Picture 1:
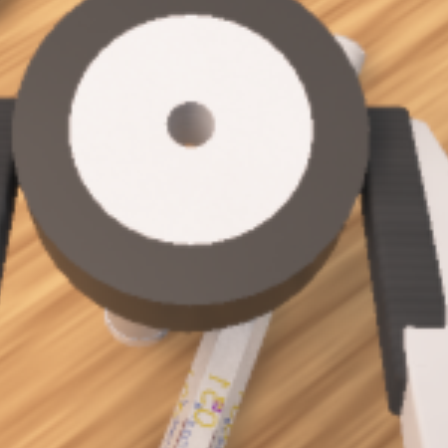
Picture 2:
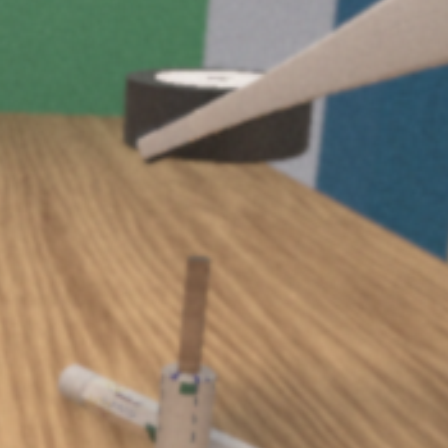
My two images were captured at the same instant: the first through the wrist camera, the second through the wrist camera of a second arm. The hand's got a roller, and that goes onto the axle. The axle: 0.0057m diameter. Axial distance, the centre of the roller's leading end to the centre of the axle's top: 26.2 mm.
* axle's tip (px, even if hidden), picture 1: (150, 222)
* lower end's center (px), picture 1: (188, 166)
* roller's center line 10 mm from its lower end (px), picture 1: (190, 140)
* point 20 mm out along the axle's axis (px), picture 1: (156, 181)
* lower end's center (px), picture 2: (214, 146)
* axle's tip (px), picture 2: (198, 258)
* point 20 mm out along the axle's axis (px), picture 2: (206, 174)
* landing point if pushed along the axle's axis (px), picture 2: (205, 255)
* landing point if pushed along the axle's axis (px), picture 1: (177, 222)
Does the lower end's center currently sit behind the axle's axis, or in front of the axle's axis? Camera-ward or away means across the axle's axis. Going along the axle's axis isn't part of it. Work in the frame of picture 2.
behind
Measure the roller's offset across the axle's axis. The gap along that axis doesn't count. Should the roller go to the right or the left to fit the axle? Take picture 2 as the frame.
It should go to the left.
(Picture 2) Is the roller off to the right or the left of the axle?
It's off to the right.
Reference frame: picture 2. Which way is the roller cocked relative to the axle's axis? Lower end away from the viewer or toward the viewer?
away
